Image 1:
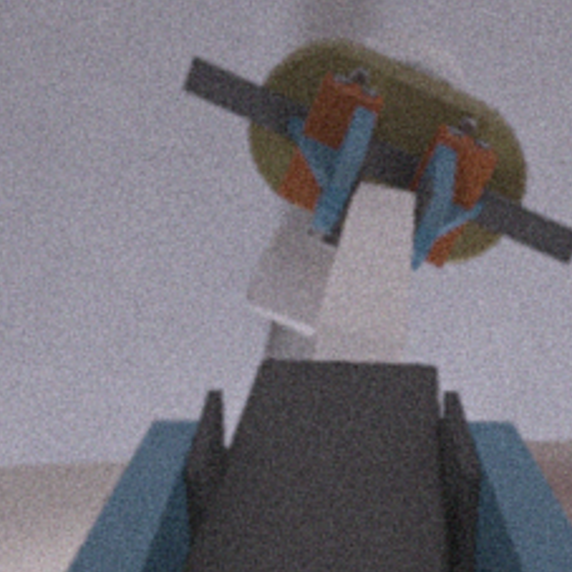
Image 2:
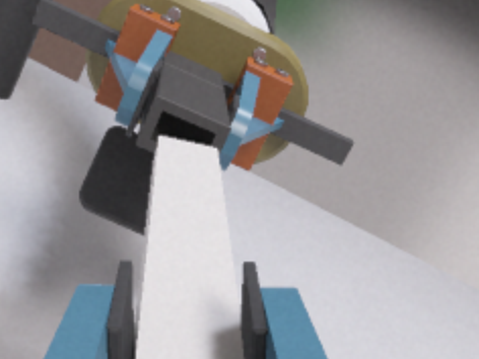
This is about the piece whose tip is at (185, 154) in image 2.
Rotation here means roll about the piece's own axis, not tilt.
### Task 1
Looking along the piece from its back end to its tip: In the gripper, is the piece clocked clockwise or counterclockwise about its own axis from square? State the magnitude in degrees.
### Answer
12° clockwise
